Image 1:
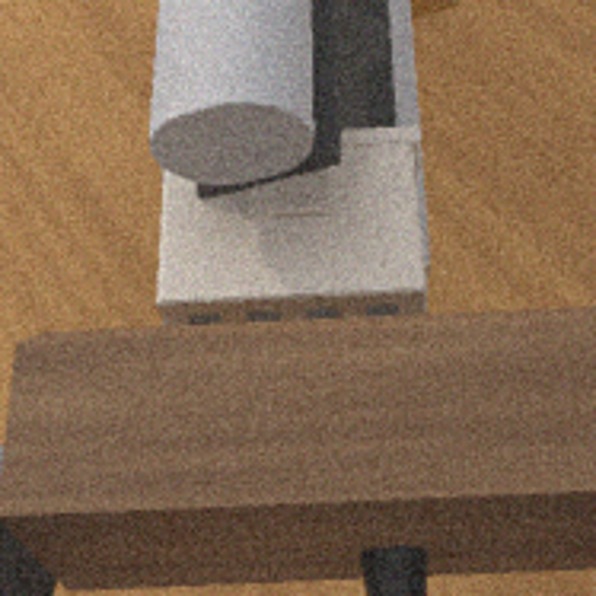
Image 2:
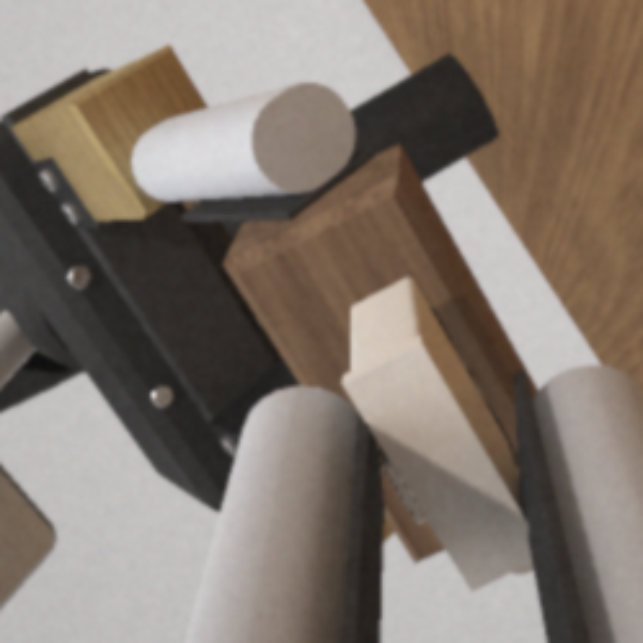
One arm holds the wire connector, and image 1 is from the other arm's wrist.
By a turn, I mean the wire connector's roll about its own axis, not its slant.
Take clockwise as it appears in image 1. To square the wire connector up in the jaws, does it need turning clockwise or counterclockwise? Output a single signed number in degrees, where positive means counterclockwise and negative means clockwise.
24
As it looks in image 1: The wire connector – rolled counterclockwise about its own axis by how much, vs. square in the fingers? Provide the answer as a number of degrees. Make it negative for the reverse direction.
-24
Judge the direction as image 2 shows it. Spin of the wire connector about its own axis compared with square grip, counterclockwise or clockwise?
counterclockwise
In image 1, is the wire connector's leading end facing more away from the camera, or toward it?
toward
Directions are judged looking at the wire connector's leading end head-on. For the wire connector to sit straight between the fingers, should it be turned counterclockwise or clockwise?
counterclockwise
